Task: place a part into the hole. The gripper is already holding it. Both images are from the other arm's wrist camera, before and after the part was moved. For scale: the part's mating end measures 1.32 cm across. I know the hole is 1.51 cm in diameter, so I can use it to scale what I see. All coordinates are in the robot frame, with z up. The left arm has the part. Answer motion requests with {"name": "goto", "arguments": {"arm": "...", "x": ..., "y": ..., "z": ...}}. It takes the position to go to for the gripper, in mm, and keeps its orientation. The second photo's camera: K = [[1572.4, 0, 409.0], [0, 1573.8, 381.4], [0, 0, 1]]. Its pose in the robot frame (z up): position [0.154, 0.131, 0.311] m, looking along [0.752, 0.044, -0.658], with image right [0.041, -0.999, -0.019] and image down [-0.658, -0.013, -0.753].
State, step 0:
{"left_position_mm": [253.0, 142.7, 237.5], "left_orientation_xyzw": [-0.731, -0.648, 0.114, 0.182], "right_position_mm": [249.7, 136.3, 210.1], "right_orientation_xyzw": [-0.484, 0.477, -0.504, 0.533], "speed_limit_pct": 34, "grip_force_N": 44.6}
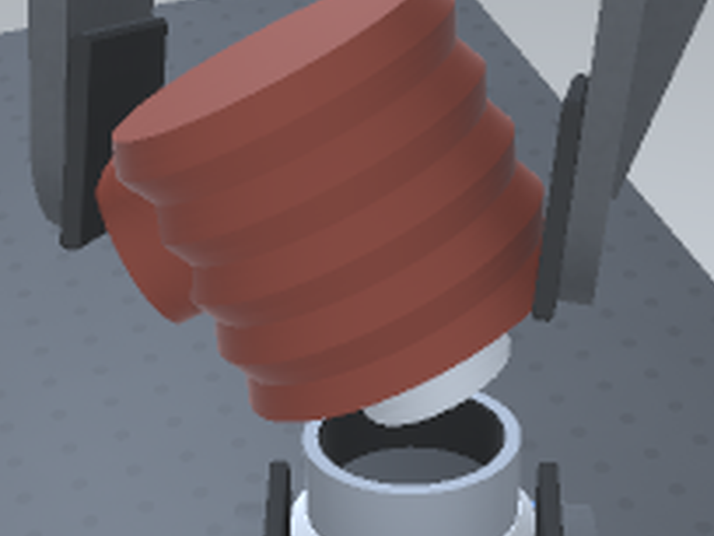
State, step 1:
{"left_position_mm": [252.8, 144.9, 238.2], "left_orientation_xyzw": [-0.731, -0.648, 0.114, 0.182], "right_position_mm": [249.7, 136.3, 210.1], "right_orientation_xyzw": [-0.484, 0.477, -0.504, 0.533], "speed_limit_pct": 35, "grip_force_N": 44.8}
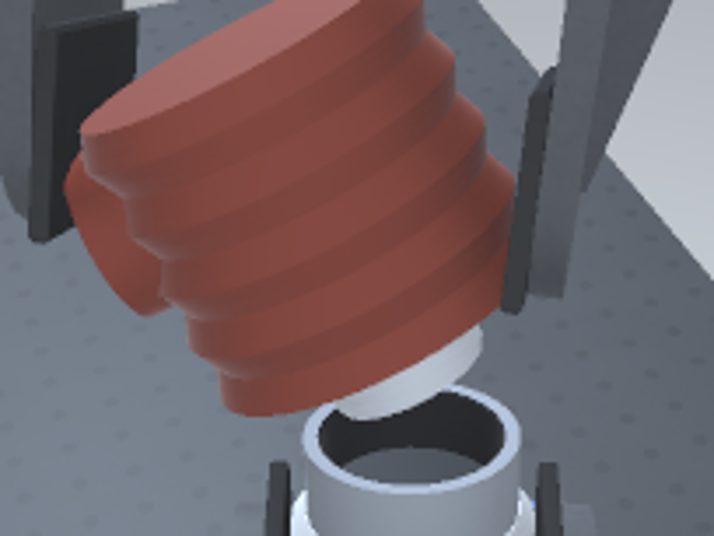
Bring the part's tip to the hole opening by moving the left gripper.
{"name": "goto", "arguments": {"arm": "left", "x": 251.4, "y": 144.9, "z": 233.0}}

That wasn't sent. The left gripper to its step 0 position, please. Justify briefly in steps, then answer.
Now at [252.8, 144.9, 238.2]
Move by [0.2, -2.2, -0.7]
x: 252.8 + 0.2 = 253.0
y: 144.9 - 2.2 = 142.7
z: 238.2 - 0.7 = 237.5
Answer: {"name": "goto", "arguments": {"arm": "left", "x": 253.0, "y": 142.7, "z": 237.5}}

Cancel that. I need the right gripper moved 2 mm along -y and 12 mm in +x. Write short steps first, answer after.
Now at [249.7, 136.3, 210.1]
Move by [12.0, -2.0, 0.0]
x: 249.7 + 12.0 = 261.7
y: 136.3 - 2.0 = 134.3
z: 210.1 + 0.0 = 210.1
Answer: {"name": "goto", "arguments": {"arm": "right", "x": 261.7, "y": 134.3, "z": 210.1}}
